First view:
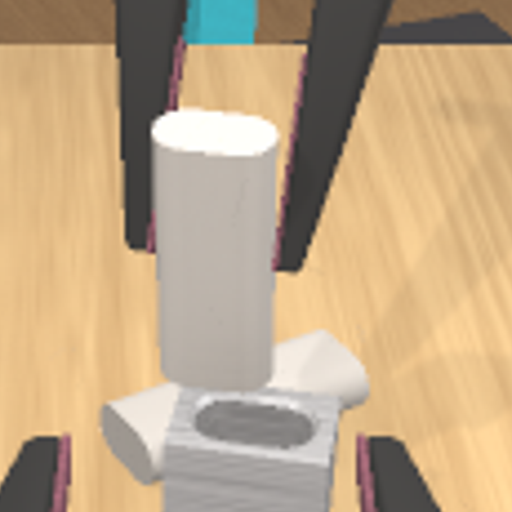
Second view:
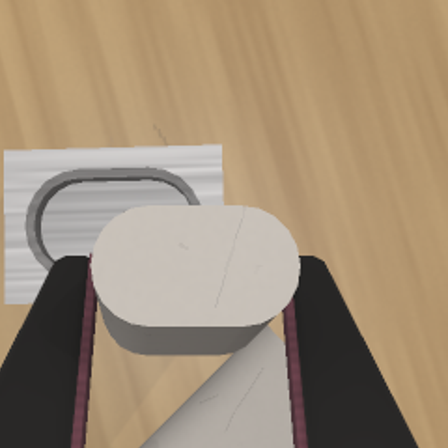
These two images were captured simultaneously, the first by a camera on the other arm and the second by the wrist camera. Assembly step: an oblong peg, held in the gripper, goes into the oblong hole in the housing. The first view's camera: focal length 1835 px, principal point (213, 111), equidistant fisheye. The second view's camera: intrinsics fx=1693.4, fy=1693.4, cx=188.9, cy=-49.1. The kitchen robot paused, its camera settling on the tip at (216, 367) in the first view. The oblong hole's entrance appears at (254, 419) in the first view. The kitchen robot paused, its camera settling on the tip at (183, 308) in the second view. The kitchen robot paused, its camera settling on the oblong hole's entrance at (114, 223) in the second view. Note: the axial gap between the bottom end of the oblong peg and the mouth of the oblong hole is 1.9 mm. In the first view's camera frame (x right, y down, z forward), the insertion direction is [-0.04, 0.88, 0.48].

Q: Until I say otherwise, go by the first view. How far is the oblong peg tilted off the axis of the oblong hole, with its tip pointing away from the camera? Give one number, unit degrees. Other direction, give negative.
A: 5
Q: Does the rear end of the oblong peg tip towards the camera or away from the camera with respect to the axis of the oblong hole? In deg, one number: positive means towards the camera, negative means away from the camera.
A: 5
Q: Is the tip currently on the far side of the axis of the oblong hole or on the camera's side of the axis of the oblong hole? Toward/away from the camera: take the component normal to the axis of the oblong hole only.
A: Far side
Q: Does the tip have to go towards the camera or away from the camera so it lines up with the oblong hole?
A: Towards
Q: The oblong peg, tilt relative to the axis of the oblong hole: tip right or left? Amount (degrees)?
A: Right, 2°
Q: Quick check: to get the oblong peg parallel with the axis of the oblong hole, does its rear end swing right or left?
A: Right
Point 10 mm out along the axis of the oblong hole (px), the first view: (257, 370)
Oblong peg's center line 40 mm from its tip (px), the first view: (215, 172)
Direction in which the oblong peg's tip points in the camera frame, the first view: [0.01, 0.83, 0.56]
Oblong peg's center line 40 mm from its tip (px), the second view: (193, 273)
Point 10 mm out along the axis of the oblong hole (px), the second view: (110, 221)
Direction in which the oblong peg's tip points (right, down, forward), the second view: [-0.03, 0.28, 0.96]
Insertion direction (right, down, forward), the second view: [0.00, 0.19, 0.98]
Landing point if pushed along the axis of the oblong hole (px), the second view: (183, 307)
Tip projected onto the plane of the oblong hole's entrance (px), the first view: (216, 376)
